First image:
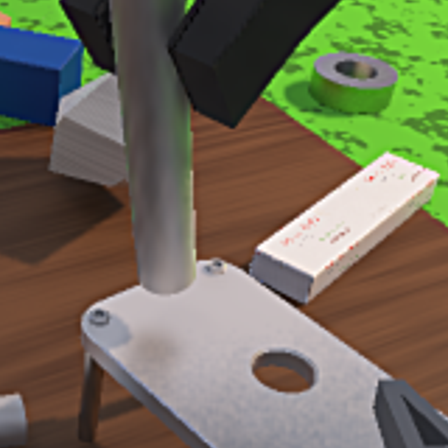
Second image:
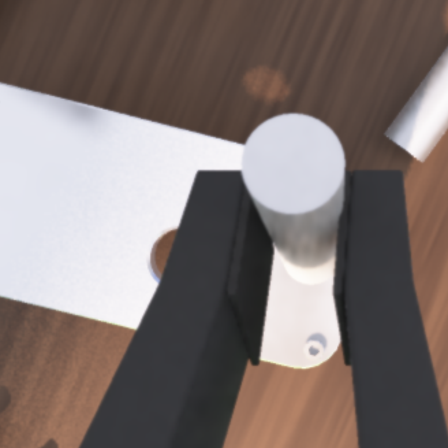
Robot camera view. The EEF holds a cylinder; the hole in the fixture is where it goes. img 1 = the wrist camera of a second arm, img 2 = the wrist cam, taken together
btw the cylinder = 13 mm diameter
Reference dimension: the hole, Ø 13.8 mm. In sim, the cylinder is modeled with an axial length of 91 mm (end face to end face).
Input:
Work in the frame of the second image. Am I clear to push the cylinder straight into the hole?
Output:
Not yet. Swing the cylinder's back end 4° left and 13° down in the image, pivoting on its leading end. Shift the cylinder 31.6 mm left and 1.7 mm down in the image. Then push it straight in.
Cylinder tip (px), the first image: (166, 274)
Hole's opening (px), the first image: (284, 369)
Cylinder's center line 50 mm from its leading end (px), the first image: (153, 76)
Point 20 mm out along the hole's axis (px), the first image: (306, 296)
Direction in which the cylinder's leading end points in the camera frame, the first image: [0.14, 0.62, 0.77]
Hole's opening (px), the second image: (179, 258)
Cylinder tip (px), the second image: (311, 255)
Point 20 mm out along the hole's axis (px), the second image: (157, 268)
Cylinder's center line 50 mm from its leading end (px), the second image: (304, 217)
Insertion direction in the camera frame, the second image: [-0.05, -0.04, 1.00]
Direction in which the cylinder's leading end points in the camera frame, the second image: [-0.11, 0.19, 0.98]
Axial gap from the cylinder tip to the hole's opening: 10.5 mm
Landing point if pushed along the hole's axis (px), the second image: (315, 250)
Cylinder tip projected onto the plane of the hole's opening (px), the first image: (160, 311)
